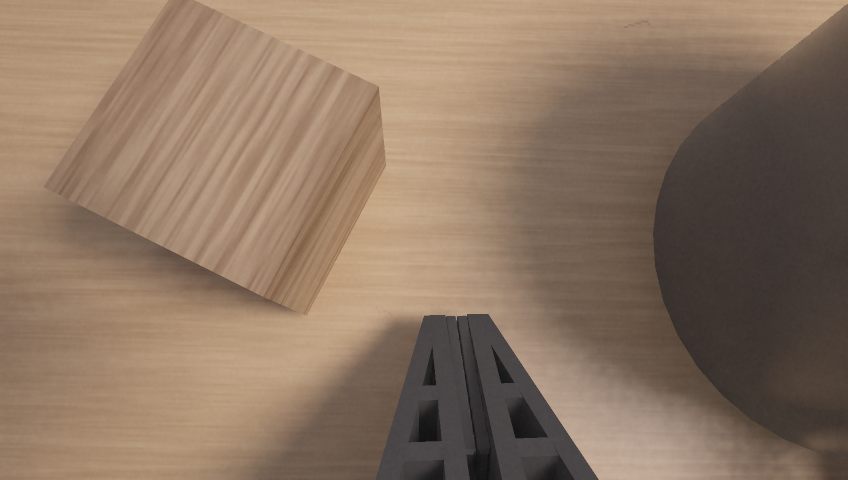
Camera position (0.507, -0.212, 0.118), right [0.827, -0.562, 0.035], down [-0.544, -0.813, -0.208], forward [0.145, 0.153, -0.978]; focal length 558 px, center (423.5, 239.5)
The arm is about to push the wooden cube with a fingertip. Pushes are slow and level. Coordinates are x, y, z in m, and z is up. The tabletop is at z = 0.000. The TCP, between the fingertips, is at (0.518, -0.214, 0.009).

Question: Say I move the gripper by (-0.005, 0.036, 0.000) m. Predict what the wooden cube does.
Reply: It slides, and turns counterclockwise by about 10° (seen from above).
